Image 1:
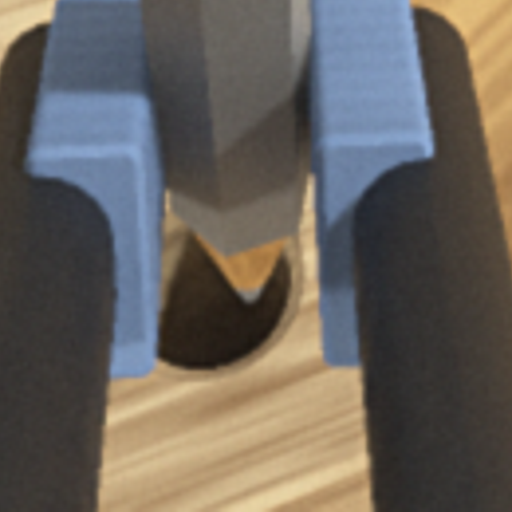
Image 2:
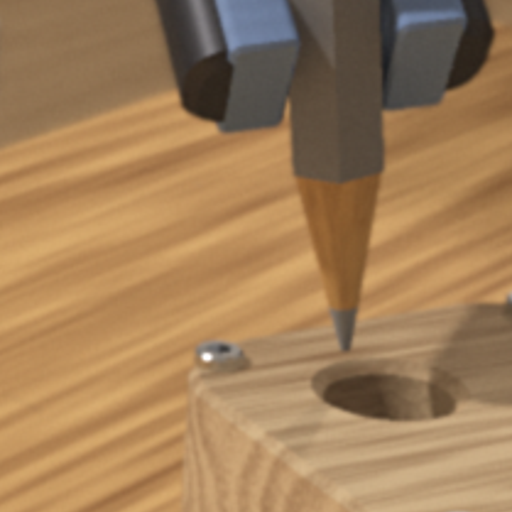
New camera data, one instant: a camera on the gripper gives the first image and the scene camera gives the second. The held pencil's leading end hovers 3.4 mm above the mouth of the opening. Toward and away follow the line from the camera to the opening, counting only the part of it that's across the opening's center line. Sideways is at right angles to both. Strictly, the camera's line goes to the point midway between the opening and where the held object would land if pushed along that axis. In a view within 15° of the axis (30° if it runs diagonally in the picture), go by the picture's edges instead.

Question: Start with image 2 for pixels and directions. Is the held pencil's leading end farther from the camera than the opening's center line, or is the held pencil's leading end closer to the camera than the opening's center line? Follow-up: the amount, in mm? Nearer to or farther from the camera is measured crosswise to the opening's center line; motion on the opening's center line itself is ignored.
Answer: farther, 2 mm
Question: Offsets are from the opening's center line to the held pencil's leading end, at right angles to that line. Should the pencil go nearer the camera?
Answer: Yes
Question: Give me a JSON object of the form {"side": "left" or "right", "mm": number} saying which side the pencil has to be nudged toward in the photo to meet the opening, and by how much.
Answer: {"side": "right", "mm": 5}
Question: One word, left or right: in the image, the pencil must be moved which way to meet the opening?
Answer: right
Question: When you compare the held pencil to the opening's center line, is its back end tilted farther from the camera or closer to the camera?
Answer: closer
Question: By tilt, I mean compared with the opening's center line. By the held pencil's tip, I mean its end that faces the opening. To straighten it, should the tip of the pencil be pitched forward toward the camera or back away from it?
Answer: The tip should be pitched forward toward the camera.
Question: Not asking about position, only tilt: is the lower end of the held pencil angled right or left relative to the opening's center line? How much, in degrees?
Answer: right, 6°
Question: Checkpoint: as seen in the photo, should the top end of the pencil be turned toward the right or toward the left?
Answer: right
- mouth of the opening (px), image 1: [202, 277]
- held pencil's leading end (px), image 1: [249, 295]
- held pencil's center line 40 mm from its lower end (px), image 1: [231, 65]
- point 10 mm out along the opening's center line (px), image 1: [181, 232]
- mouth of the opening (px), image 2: [390, 388]
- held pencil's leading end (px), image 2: [345, 349]
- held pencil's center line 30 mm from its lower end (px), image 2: [334, 80]
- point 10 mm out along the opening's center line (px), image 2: [398, 299]
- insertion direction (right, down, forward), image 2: [-0.05, 0.94, 0.33]
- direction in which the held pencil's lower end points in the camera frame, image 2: [0.06, 0.92, 0.38]
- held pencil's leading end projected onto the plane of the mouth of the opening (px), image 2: [343, 379]
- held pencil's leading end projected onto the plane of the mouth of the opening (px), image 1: [256, 309]
